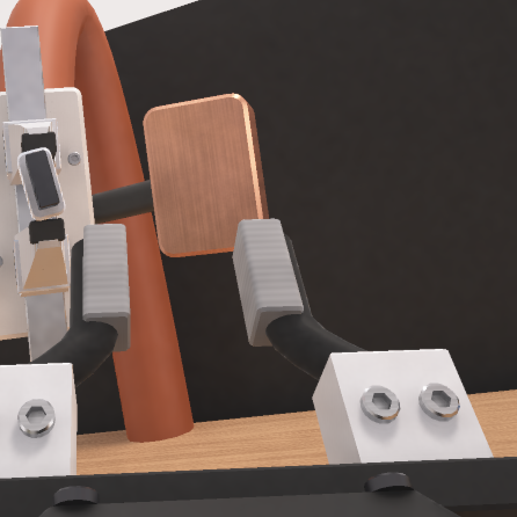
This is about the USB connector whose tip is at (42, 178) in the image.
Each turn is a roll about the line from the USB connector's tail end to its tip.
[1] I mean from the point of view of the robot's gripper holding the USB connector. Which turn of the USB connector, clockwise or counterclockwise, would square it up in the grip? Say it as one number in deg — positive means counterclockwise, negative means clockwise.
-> 10
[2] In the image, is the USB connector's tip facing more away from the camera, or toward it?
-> Toward
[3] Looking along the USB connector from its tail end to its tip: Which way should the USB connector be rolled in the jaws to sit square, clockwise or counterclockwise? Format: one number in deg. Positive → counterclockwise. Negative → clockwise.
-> 10
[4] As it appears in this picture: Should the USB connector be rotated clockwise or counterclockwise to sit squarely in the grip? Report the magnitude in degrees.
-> 10 degrees clockwise
